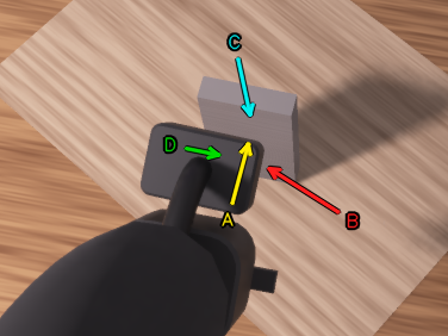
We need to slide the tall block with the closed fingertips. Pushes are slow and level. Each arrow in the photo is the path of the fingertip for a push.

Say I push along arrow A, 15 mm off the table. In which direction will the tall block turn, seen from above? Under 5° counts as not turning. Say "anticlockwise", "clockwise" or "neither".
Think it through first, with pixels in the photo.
The push goes from (232, 203) to (248, 144).
In the photo, it goes mostly up.
The center of mass is at (252, 133). Projected to the push's height, it's at (255, 159).
The push's line passes left of the center of mass.
Pushing up, left of the center of mass, turns it clockwise.
Answer: clockwise
